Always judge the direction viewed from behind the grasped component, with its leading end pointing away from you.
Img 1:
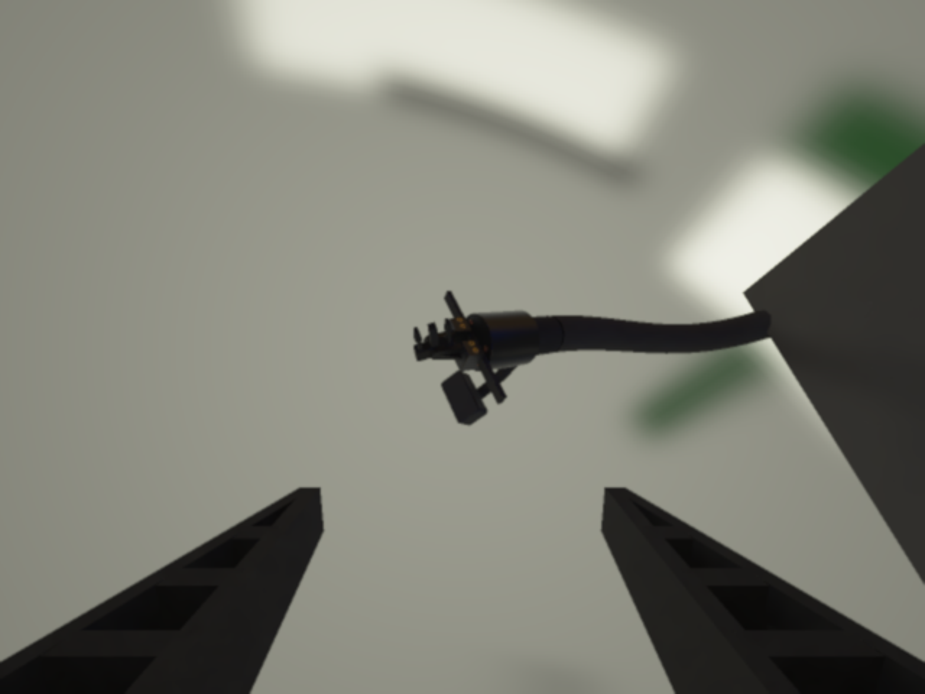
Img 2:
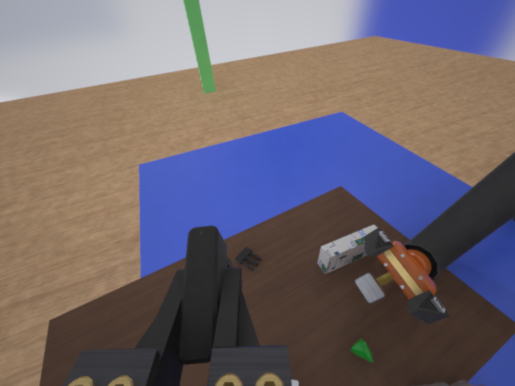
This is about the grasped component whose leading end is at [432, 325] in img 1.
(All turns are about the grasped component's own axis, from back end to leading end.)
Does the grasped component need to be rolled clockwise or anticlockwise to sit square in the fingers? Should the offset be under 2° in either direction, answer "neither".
clockwise
